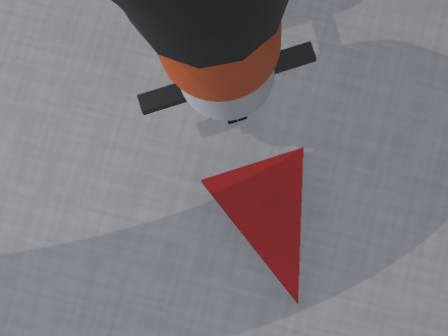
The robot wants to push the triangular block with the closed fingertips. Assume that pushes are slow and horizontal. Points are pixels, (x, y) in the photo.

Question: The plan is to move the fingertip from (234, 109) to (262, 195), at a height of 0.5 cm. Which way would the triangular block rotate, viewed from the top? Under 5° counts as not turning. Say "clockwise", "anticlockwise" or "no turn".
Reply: no turn

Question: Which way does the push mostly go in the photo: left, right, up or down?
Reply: down
